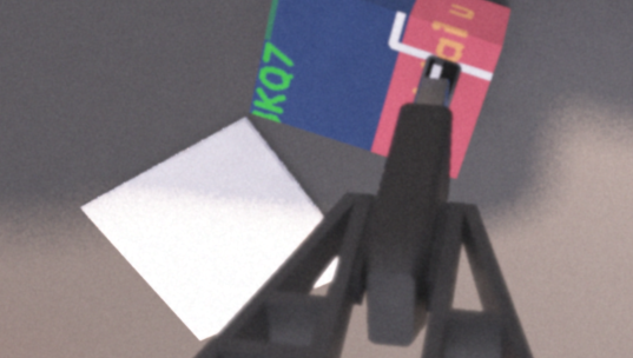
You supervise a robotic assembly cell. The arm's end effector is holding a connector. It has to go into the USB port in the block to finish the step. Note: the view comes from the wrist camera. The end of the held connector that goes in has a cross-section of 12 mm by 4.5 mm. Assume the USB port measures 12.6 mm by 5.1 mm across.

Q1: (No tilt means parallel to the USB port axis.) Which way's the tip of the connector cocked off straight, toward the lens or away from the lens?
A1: Toward

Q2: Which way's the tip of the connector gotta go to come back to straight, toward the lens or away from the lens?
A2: Away

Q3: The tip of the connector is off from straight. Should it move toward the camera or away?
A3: away

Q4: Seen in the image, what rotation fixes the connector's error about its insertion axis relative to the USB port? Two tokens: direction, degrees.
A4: clockwise 14

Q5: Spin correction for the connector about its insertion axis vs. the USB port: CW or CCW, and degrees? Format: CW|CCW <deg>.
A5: CW 14

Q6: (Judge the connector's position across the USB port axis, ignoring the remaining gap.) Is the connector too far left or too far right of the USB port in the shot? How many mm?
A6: Right, 0.7 mm

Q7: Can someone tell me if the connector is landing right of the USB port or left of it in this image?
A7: It's landing right of it.

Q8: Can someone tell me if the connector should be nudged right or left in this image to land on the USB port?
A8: It should be nudged left.

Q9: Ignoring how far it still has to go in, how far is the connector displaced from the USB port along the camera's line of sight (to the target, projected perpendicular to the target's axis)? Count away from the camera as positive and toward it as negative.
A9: -2.4 mm

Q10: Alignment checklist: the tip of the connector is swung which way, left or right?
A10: left
